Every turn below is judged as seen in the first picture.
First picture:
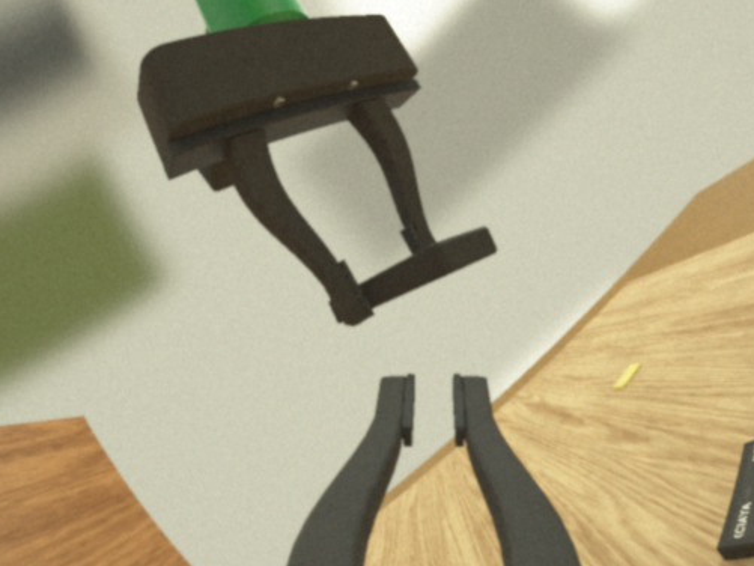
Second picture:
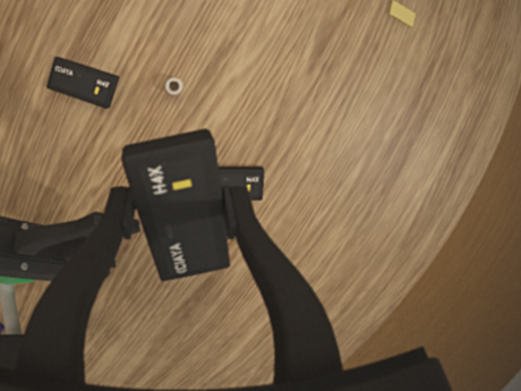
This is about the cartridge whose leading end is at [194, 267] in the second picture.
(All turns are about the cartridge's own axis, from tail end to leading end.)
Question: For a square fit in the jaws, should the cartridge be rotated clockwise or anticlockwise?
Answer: Anticlockwise
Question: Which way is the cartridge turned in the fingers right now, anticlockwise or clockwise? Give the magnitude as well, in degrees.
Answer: 7° clockwise
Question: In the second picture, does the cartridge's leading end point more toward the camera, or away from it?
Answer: Away
